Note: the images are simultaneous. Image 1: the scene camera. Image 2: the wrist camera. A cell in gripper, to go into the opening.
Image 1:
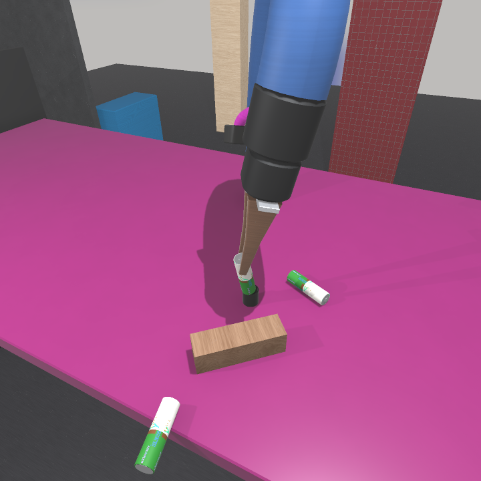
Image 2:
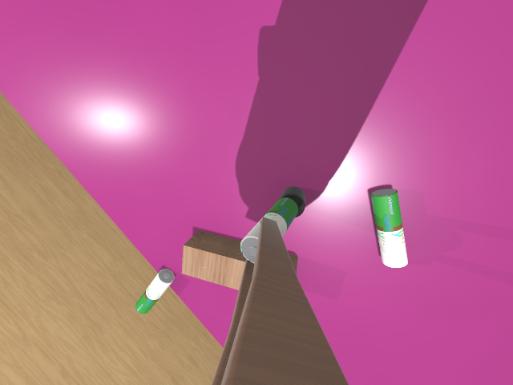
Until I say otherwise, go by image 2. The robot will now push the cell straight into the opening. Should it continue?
No. Tilt the cell's rear end 11 deg to the right and 8 deg toward the viewer, pivoting on its tip. Shift the cell 3.5 mm to the right and 2.0 mm toward the viewer. Then guide it straight in.
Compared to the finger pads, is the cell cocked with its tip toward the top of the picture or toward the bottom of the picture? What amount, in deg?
up, 9 deg
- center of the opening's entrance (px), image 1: (250, 289)
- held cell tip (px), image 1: (248, 289)
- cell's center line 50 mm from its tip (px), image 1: (243, 267)
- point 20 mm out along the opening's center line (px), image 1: (250, 279)
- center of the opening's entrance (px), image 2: (291, 205)
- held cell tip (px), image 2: (286, 208)
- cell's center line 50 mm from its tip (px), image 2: (266, 235)
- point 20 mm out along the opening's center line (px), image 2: (289, 213)
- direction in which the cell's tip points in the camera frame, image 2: [0.42, -0.33, 0.85]
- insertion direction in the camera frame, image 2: [0.22, -0.26, 0.94]
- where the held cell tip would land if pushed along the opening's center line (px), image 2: (287, 206)
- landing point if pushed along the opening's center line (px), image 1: (248, 290)
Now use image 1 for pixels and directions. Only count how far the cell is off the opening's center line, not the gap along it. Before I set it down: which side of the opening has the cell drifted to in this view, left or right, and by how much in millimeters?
Left, 2.9 millimeters
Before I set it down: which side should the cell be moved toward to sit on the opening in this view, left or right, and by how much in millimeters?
Right, 2.9 millimeters
